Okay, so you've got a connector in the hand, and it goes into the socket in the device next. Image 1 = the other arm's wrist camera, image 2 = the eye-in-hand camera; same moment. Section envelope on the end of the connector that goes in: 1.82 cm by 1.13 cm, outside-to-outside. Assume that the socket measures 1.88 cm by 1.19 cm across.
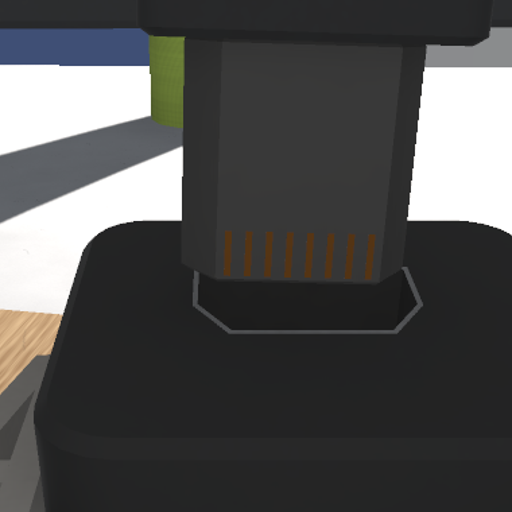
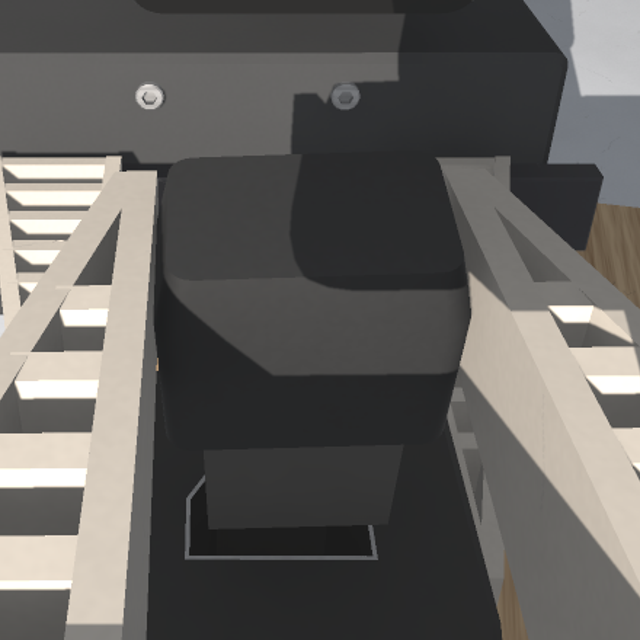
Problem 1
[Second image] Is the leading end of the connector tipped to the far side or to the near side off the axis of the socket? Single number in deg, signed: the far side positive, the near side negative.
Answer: 10
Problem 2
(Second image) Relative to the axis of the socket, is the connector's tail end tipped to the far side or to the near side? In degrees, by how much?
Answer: near side, 10°
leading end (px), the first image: (290, 265)
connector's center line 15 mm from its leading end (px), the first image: (302, 74)
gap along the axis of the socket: 0.0036 m
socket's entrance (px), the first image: (306, 298)
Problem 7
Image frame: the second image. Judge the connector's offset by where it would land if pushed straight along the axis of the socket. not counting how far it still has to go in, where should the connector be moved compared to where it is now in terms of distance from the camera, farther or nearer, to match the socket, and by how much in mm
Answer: nearer, 1.2 mm
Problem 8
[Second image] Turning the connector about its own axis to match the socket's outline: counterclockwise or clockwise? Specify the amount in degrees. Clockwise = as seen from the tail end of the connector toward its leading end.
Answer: clockwise, 1°
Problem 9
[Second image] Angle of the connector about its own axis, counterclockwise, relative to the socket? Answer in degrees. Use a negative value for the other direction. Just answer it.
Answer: 1
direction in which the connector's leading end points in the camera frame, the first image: [-0.03, 0.92, 0.39]
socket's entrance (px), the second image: (277, 508)
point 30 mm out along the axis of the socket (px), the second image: (291, 292)
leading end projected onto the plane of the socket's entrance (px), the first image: (288, 303)
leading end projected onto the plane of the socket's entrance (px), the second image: (292, 500)
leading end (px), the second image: (293, 478)
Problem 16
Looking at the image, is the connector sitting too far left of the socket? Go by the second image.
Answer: No
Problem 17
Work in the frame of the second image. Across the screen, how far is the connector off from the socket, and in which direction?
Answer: 1.5 mm to the right
